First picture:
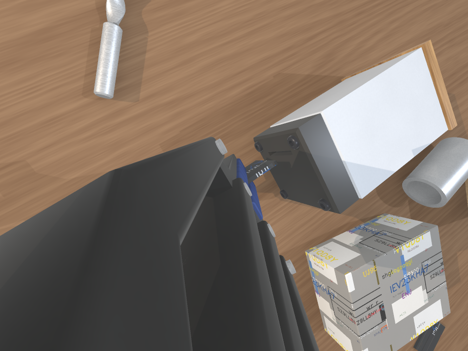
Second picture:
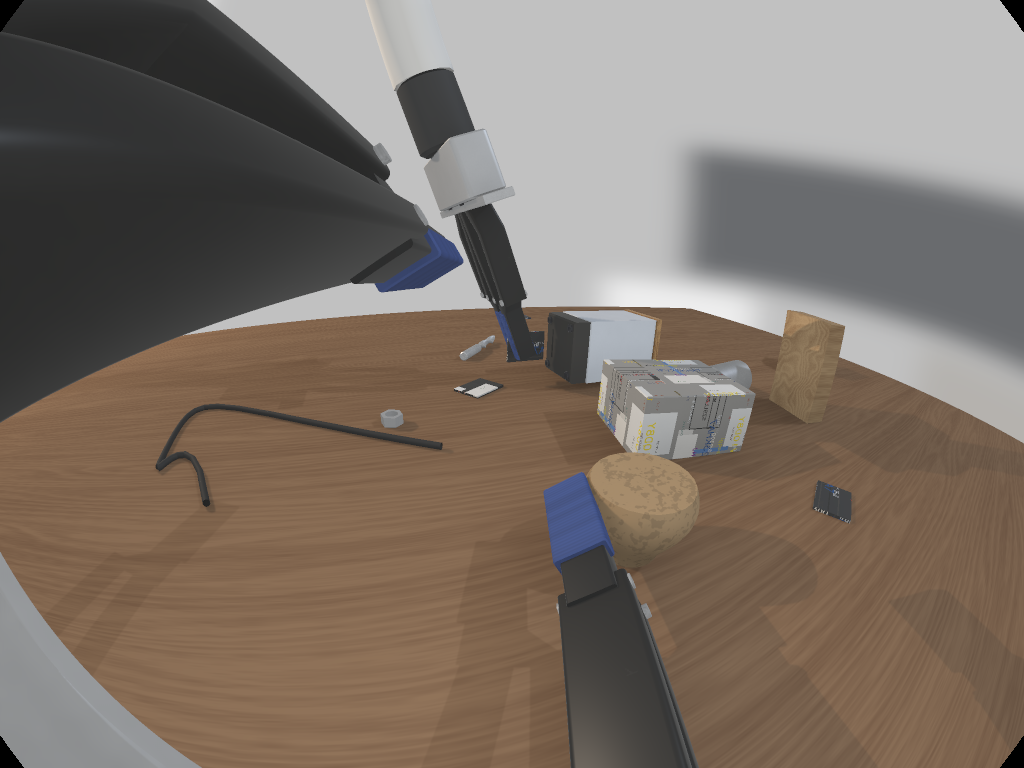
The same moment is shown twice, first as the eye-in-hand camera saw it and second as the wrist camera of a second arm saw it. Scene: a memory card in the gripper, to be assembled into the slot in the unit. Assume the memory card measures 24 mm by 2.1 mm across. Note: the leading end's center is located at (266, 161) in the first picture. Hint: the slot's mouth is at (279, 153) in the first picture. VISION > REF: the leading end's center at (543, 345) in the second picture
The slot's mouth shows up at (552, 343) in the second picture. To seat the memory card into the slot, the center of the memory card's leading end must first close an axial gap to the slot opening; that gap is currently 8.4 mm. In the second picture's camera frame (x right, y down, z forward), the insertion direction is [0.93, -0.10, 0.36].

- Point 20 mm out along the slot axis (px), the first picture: (248, 173)
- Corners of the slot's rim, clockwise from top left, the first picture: (268, 152), (290, 150), (293, 155), (270, 155)
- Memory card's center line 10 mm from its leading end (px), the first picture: (250, 172)
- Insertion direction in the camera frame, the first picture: [0.81, -0.54, 0.23]
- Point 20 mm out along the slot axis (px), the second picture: (530, 344)
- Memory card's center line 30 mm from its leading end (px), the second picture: (509, 347)
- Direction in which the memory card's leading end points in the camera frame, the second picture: [0.93, -0.10, 0.36]
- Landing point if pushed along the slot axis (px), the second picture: (552, 344)
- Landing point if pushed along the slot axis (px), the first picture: (278, 153)
